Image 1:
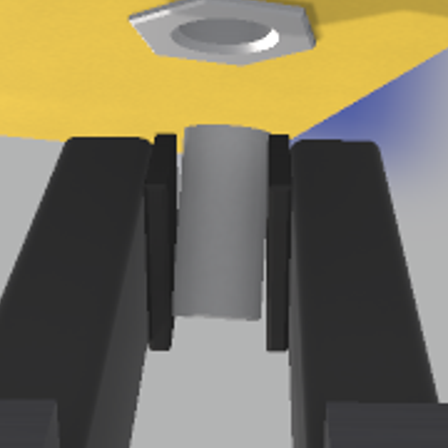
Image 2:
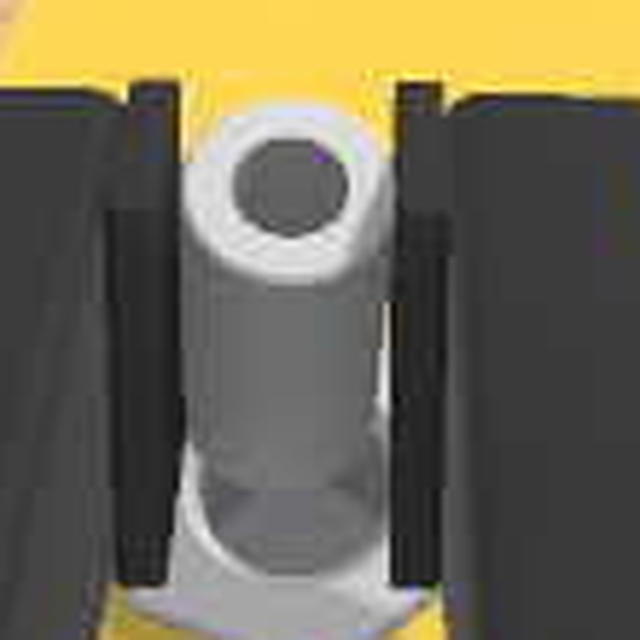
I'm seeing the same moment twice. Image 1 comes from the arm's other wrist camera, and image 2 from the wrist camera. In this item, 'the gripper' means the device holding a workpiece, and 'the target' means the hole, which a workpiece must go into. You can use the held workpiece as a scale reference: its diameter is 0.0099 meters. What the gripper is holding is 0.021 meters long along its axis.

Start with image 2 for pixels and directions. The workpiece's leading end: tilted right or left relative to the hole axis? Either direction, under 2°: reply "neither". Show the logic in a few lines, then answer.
Leading end at (278, 405)
20 mm back along its center line: (289, 196)
If it were straight, that would be at (267, 228)
The difference has a component of 24.0 px right
At about 22.43 px/mm, that's 24.0 / 22.43 = 1.1 mm
Its back end leans asin(1.1 / 20) = 3° that way, so its leading end points left
=> Left
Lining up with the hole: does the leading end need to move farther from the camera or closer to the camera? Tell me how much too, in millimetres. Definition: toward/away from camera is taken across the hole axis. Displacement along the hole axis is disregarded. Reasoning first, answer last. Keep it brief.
Image 2: leading end at (278, 405), hole at (294, 478)
Image 1: leading end at (227, 132), hole at (225, 37)
Let g be the gap along the axis, d the offset away from image 2's camera, and s the offset to the right in image 2
s ≈ -0.6 mm
In image 2 it looks 3.7 mm out along the axis: 0.36 g + 0.93 d + 0.01 s = 3.7
In image 1 it looks 10.7 mm out along the axis: 0.94 g + 0.33 d + 0.04 s = 10.7
Solving: g = 11.6 mm, d = -0.5 mm
=> Farther, 0.5 mm
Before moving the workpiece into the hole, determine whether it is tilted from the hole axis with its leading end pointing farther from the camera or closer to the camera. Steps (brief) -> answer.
Leading end at (278, 405)
20 mm back along its center line: (289, 196)
If it were straight, that would be at (267, 228)
The difference has a component of 31.9 px farther from the camera
At about 19.94 px/mm, that's 31.9 / 19.94 = 1.6 mm
Its back end leans asin(1.6 / 20) = 5° that way, so its leading end points closer to the camera
=> Closer
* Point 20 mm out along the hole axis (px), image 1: (221, 207)
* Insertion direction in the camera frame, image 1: [0.01, -0.97, 0.23]
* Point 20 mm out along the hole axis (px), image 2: (286, 326)
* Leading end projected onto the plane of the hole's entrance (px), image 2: (283, 487)
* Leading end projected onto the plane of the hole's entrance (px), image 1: (229, 35)
